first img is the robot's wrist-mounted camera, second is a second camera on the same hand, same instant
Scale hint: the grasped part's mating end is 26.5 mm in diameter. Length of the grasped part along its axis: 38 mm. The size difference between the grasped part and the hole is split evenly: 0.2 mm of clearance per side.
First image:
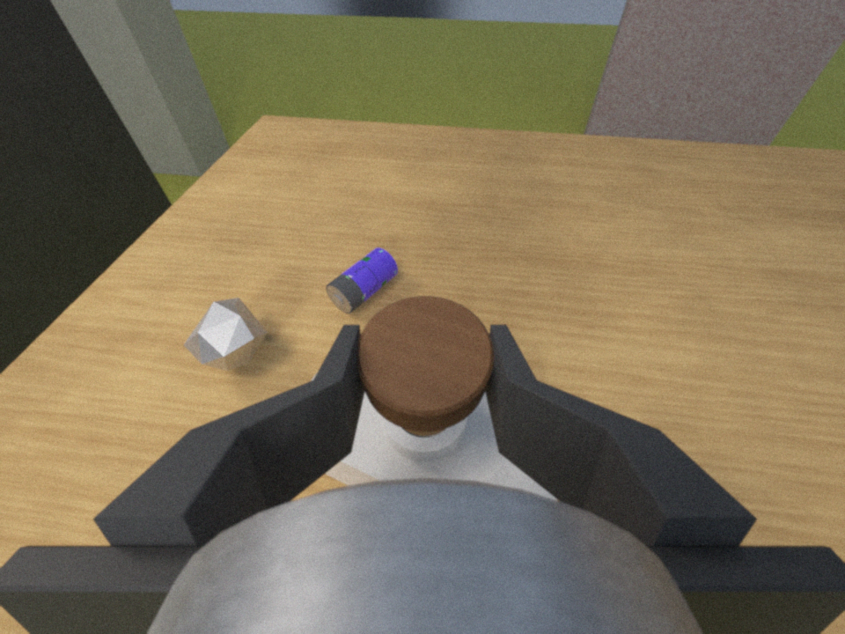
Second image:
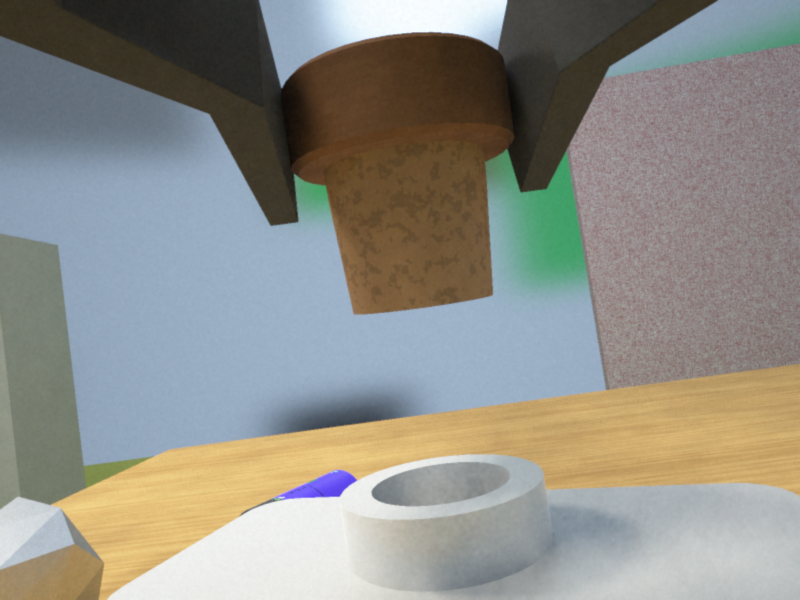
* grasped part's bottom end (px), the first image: (424, 402)
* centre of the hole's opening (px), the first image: (424, 408)
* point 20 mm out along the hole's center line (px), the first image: (424, 385)
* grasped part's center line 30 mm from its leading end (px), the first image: (425, 361)
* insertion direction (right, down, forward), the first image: [0.00, 0.65, 0.76]
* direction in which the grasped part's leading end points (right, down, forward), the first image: [0.00, 0.58, 0.82]
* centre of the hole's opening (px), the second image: (440, 481)
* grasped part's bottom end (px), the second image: (422, 304)
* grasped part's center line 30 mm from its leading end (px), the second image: (398, 126)
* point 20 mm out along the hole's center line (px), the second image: (424, 378)
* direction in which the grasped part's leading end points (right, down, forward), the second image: [0.14, 0.99, 0.04]
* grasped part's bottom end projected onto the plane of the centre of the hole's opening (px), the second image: (452, 504)
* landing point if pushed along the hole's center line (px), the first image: (424, 439)
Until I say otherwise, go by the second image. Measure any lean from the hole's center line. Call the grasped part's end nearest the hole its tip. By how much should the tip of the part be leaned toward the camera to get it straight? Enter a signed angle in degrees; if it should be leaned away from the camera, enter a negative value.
5°
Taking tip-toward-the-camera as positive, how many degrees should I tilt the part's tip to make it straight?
5 degrees
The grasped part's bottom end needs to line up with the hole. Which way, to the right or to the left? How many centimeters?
left, 0.16 cm
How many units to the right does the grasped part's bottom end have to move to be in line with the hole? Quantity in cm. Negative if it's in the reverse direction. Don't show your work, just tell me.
-0.16
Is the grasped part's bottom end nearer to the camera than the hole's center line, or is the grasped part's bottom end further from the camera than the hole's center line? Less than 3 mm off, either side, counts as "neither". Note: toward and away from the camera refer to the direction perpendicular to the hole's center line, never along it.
nearer
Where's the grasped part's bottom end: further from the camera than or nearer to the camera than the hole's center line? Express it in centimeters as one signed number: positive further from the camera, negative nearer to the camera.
-1.41
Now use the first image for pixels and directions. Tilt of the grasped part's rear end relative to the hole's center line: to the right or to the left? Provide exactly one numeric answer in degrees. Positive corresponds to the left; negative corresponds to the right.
0
